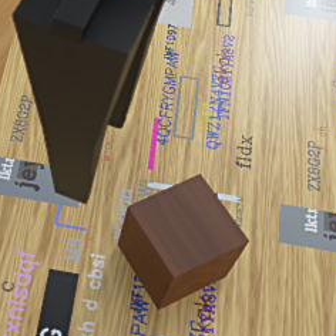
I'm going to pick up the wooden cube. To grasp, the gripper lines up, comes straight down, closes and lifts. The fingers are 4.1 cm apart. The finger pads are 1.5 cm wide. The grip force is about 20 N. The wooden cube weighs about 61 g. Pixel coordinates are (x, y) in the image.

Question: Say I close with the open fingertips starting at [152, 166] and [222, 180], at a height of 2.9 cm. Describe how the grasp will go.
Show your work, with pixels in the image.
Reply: Way in: clear.
Between the pads: nothing. They close 0.3 cm to the side of it.
Answer: The fingers miss it, and close on air.
